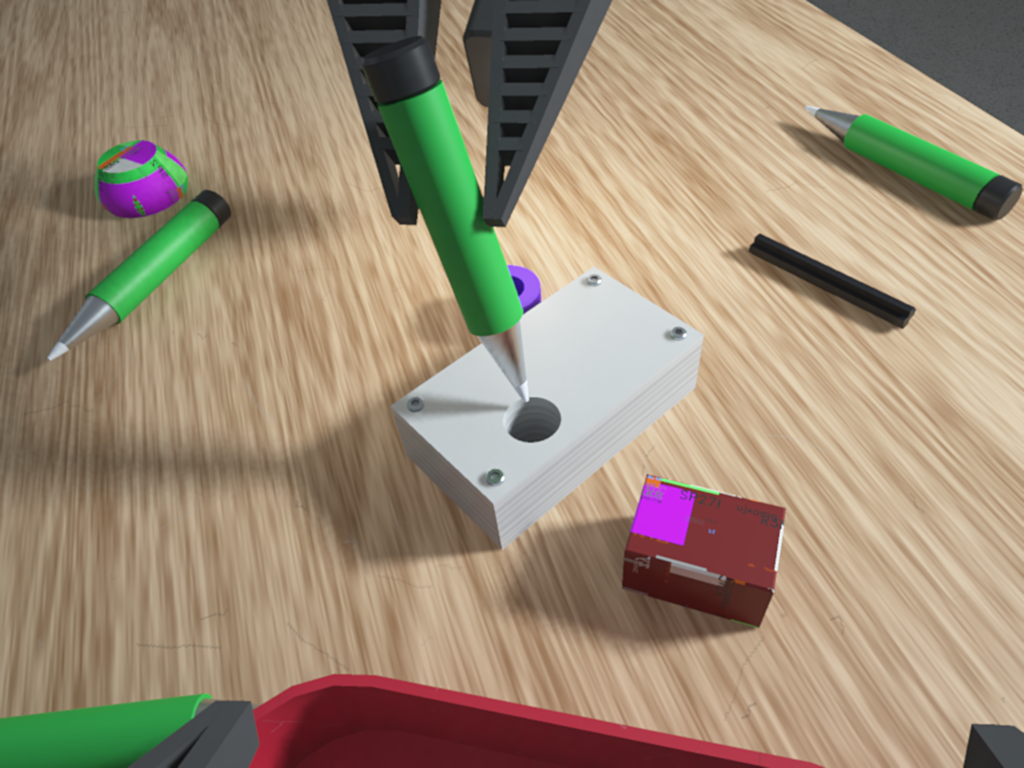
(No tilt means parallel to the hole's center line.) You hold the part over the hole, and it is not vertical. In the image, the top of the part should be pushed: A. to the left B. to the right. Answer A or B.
B
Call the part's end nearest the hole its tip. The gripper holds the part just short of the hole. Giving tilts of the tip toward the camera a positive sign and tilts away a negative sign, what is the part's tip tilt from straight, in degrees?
+15.5°
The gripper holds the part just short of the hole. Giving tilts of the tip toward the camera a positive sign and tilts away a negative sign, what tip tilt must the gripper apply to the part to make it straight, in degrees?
-15.5°
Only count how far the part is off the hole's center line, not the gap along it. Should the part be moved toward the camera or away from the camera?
toward the camera
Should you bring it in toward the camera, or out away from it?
In toward the camera
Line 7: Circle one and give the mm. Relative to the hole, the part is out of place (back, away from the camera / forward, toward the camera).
Back, away from the camera, 4.8 mm
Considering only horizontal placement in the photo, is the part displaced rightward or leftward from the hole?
It's displaced leftward.
